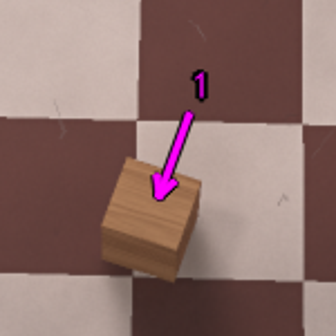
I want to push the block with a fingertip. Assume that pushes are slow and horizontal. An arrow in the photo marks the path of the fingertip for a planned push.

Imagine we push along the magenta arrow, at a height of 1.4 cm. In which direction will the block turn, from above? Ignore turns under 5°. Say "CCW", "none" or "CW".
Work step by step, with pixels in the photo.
The push goes from [189, 114] to [159, 196].
In the photo, it goes mostly down.
The center of mass is at [151, 220].
The push's line passes through the center of mass.
Pushing down, through the center of mass, slides it with almost no turn.
Answer: none
